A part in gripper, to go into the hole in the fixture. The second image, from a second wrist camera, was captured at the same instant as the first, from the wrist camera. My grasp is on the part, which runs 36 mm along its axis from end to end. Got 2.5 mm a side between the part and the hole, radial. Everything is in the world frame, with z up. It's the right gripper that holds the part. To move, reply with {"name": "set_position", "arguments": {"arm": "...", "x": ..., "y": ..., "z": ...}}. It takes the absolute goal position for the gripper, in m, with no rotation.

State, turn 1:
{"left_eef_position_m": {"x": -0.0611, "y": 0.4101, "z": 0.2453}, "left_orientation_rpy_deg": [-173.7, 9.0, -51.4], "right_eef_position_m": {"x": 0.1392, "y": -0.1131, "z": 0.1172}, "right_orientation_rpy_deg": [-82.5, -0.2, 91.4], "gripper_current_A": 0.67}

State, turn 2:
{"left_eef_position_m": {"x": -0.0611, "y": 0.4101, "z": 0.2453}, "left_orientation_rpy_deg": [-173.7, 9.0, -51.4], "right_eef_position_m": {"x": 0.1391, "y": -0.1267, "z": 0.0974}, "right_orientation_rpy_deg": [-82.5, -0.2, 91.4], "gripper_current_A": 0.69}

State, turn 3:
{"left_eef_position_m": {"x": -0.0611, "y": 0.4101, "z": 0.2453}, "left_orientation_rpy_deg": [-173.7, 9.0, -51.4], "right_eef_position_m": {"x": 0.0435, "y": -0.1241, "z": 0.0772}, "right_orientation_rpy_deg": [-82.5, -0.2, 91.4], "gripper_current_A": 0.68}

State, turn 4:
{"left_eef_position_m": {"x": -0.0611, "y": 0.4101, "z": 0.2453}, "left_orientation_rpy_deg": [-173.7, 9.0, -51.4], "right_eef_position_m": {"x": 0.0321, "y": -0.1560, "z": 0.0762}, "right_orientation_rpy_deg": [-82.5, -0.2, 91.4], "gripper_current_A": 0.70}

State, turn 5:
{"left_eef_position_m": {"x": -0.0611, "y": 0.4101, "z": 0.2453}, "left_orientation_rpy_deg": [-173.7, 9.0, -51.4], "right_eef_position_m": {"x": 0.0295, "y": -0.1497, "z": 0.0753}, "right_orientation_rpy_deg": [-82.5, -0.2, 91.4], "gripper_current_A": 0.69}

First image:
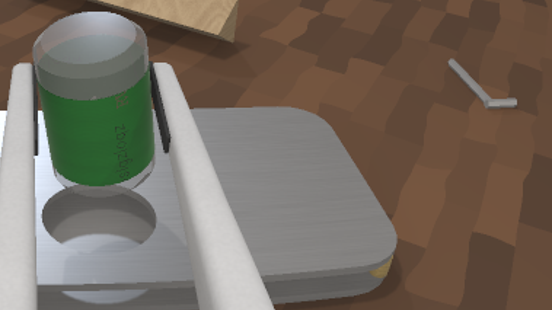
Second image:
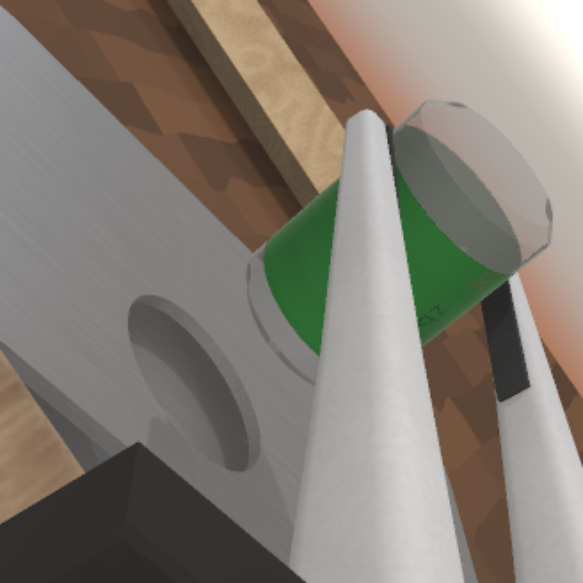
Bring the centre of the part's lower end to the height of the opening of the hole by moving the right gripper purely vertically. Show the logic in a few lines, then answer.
Now at {"x": 0.0295, "y": -0.1497, "z": 0.0753}
Move by {"x": 0.0000, "y": 0.0000, "z": -0.0184}
x: 0.0295 + 0.0000 = 0.0295
y: -0.1497 + 0.0000 = -0.1497
z: 0.0753 - 0.0184 = 0.0569
Answer: {"name": "set_position", "arguments": {"arm": "right", "x": 0.0295, "y": -0.1497, "z": 0.0569}}
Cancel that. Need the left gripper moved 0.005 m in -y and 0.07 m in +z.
{"name": "set_position", "arguments": {"arm": "left", "x": -0.0611, "y": 0.4051, "z": 0.3153}}
